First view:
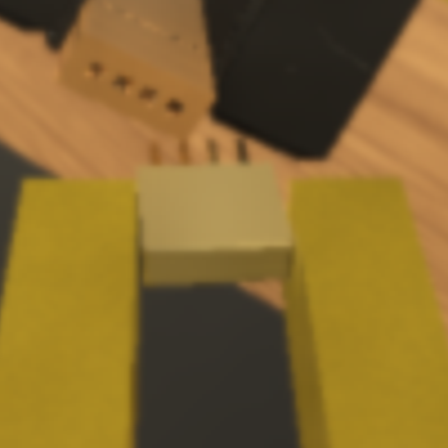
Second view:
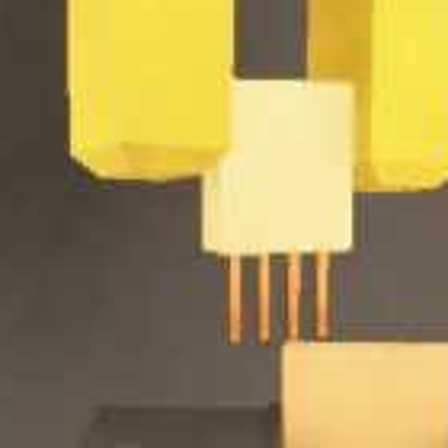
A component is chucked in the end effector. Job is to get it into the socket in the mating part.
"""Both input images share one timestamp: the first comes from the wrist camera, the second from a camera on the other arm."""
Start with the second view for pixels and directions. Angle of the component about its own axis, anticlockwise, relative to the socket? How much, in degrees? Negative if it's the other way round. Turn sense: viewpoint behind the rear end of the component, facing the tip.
29.1
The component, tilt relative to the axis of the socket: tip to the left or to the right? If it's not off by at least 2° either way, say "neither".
neither
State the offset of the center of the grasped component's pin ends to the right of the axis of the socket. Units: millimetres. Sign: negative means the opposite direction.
-7.3
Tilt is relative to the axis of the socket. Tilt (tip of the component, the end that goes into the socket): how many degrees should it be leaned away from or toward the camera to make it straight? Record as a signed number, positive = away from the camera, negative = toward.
-3.7°
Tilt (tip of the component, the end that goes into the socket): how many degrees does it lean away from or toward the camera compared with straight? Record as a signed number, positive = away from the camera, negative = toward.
3.7°
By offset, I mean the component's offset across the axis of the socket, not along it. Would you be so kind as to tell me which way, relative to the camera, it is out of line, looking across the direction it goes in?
Away from the camera
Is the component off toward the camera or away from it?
away
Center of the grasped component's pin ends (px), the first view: (196, 143)
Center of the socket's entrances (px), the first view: (135, 89)
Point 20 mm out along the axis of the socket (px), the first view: (137, 221)
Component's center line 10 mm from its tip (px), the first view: (206, 200)
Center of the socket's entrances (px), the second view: (369, 345)
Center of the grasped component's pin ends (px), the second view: (277, 338)
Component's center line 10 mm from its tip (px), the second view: (278, 210)
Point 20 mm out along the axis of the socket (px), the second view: (373, 79)
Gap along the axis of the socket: 0.3 mm
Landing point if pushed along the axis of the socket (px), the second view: (277, 341)
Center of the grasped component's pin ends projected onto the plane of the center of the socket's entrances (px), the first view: (196, 142)
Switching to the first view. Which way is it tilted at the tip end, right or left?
left
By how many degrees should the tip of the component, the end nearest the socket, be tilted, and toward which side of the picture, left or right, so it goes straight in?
1.7° to the right
